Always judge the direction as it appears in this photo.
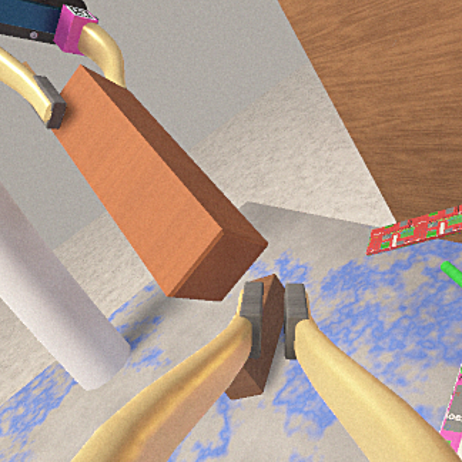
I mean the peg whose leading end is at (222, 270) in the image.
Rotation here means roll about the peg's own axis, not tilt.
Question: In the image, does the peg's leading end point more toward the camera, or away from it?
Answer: Toward
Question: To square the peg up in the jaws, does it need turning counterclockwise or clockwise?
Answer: Counterclockwise
